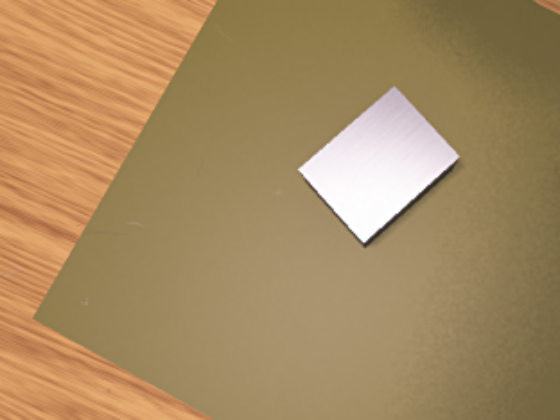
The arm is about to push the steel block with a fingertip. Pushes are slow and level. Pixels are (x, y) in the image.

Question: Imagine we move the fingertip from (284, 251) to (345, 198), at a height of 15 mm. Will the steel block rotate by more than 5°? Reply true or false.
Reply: false
